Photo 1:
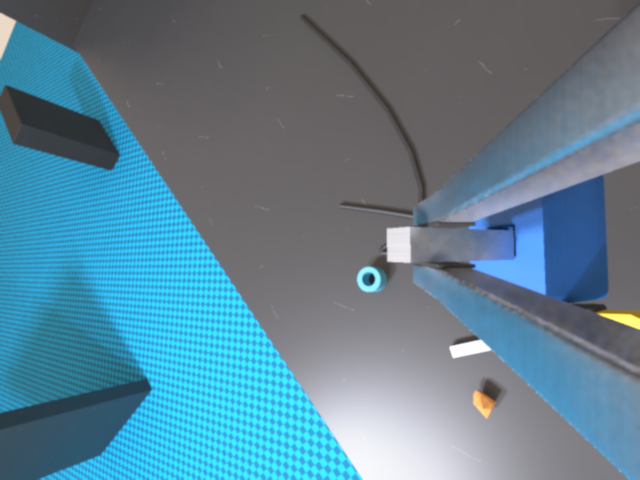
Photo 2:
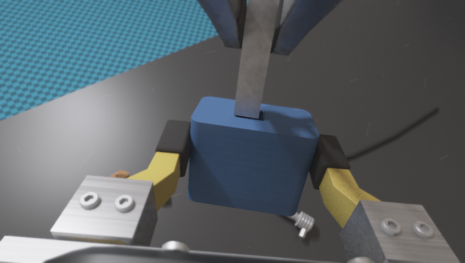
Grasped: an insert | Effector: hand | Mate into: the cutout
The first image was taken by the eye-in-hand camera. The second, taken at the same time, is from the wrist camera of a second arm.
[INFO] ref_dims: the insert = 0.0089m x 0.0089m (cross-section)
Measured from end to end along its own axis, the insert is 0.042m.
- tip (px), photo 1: (500, 245)
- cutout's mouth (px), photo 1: (500, 240)
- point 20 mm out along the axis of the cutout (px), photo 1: (455, 240)
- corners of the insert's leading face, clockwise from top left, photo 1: (487, 231), (513, 230), (513, 259), (487, 259)
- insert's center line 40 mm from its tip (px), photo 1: (402, 244)
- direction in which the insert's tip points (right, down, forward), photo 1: [0.88, 0.00, 0.47]
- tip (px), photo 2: (246, 111)
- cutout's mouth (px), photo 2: (250, 113)
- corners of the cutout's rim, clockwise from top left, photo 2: (239, 106), (263, 110), (263, 120), (237, 116)
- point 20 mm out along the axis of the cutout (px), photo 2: (259, 59)
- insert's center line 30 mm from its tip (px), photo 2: (260, 25)
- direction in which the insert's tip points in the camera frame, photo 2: [-0.11, 0.87, 0.47]
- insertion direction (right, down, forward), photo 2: [-0.11, 0.88, 0.46]
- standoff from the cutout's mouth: 0.6 mm
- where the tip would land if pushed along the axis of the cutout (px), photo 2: (246, 113)
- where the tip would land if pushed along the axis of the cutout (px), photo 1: (501, 245)
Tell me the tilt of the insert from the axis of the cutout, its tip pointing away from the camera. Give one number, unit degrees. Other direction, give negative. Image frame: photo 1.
1
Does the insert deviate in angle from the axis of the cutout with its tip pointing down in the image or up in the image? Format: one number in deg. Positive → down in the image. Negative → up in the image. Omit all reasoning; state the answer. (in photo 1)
0
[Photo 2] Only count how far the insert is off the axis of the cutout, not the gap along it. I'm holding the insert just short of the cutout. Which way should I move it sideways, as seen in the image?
Right.
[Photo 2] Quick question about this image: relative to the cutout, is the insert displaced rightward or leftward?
It's displaced leftward.
